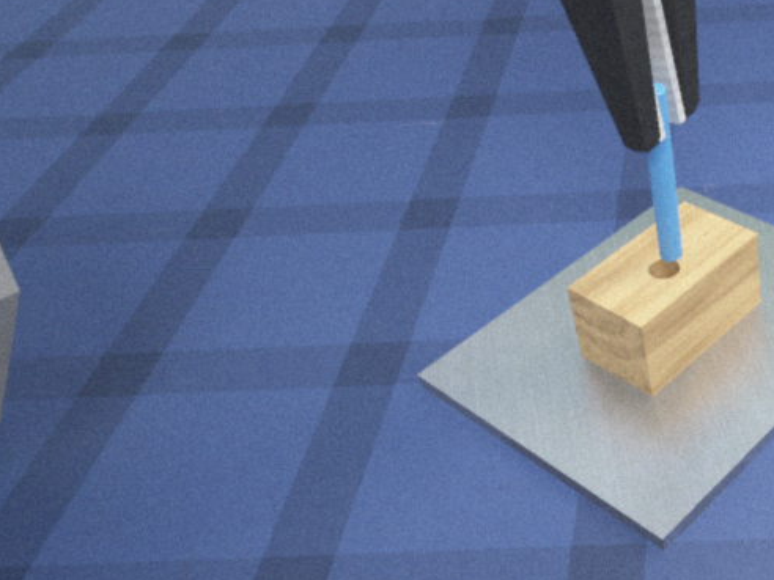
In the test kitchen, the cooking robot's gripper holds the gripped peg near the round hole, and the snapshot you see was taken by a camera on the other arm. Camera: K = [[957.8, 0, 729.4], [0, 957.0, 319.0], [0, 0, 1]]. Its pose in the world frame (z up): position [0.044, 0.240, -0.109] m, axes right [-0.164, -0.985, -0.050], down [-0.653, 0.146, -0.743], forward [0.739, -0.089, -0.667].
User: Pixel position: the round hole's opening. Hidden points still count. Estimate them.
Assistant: (664, 269)
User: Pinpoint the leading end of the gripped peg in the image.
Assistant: (671, 255)
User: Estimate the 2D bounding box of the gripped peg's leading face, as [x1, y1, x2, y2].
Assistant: [659, 248, 682, 262]
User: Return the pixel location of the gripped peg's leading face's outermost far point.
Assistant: (670, 248)
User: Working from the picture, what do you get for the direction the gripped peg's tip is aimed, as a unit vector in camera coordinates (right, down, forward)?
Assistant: [0.05, 0.74, 0.67]
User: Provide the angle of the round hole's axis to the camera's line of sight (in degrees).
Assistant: 52 degrees
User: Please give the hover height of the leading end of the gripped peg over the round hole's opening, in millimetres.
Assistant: 1 mm
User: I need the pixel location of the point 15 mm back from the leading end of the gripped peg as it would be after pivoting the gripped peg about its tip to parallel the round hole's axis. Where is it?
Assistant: (664, 194)
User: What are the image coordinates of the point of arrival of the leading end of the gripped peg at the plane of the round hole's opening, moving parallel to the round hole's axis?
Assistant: (671, 260)
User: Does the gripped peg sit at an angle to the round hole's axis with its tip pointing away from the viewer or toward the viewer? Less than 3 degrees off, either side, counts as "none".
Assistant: none
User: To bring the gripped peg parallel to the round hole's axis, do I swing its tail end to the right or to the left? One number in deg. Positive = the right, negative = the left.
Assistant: 0
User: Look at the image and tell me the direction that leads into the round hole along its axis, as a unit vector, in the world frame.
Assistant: [0.00, 0.00, -1.00]
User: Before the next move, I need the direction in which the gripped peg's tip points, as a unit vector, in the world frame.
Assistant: [0.00, 0.00, -1.00]
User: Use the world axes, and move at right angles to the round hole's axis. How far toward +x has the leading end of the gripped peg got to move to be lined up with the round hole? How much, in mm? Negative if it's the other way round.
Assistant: -2
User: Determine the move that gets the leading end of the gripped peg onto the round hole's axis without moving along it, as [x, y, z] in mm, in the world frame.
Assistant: [-2.4, 1.9, 0.0]
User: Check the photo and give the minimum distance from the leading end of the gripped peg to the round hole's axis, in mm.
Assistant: 3 mm
